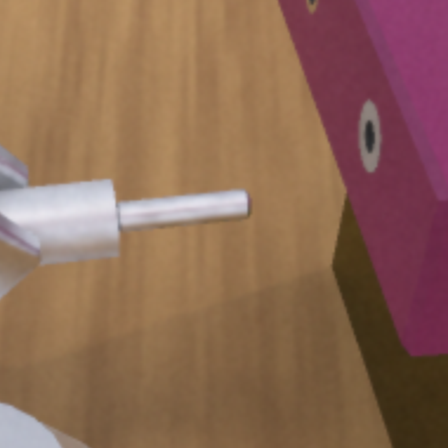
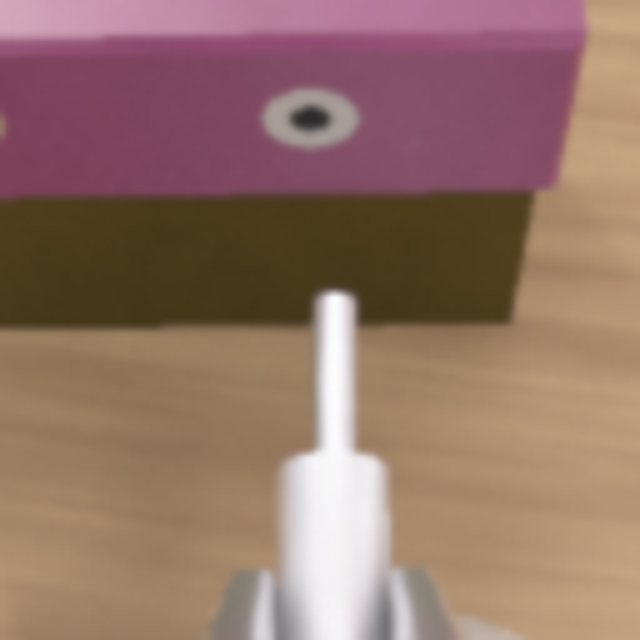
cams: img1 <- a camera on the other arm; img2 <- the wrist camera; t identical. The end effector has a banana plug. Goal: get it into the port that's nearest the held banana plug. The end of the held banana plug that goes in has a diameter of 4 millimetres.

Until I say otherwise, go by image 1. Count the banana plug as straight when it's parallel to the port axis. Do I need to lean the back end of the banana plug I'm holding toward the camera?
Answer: Yes.

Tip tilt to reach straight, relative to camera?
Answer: 4.1° away from the camera.

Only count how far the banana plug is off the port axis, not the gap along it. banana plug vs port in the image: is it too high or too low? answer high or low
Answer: low

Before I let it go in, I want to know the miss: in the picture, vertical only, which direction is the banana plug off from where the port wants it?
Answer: Down

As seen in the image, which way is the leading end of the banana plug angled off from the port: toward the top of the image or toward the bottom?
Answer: top

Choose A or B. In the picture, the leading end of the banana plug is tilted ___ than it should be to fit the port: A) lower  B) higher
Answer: B

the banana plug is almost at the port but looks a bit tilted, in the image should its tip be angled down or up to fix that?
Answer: its tip should be angled down.

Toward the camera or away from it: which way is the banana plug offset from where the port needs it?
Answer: Away

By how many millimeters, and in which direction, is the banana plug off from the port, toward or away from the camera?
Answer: 4 mm away from the camera

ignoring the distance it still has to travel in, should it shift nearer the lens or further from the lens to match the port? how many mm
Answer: nearer the lens, 4 mm
